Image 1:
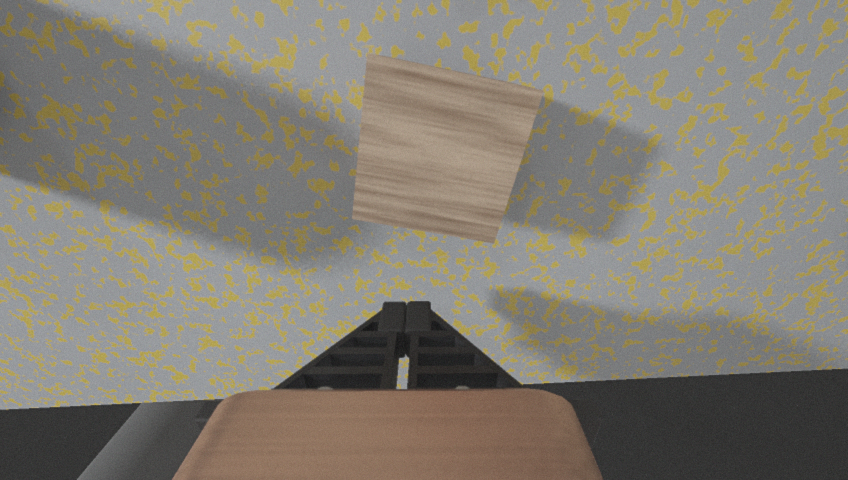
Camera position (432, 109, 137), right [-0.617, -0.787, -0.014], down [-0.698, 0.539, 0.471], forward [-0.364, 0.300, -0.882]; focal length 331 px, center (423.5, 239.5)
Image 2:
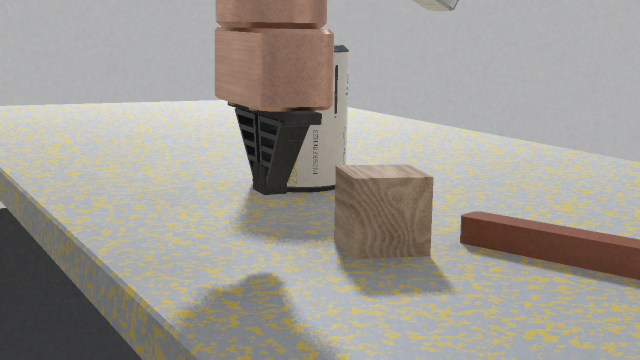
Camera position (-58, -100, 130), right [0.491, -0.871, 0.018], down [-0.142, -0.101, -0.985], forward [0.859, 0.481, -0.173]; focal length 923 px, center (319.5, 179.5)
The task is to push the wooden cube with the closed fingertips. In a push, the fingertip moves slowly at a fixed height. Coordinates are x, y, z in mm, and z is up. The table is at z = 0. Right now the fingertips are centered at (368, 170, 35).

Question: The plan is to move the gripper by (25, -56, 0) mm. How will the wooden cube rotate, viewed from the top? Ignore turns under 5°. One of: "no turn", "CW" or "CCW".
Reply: CCW
